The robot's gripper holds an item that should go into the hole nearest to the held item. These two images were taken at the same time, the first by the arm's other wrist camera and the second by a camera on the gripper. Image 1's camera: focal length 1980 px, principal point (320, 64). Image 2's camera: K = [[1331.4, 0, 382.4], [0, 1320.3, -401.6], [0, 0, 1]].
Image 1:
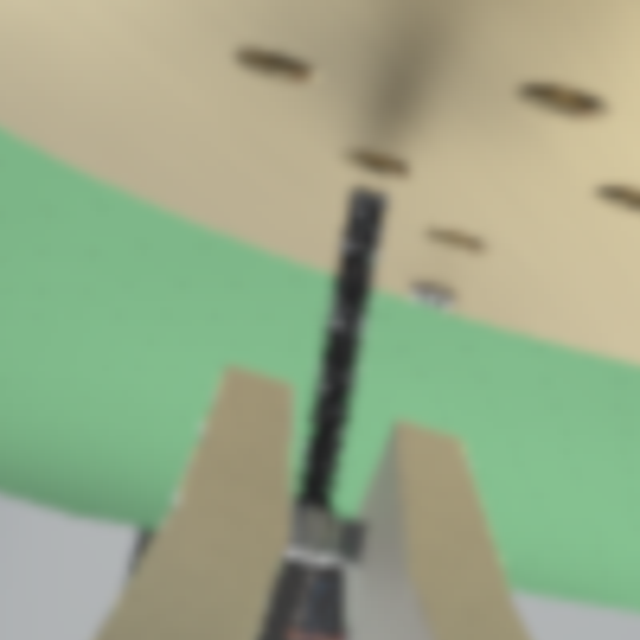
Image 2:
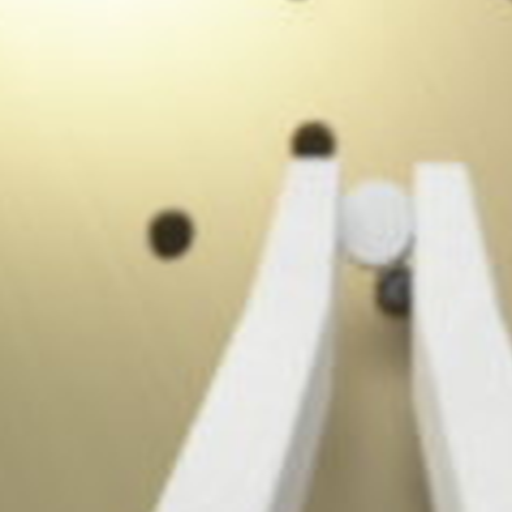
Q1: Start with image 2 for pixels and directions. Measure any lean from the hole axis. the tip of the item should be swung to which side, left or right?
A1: left

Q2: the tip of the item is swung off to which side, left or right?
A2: right

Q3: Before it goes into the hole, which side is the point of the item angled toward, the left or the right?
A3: It's angled toward the right.
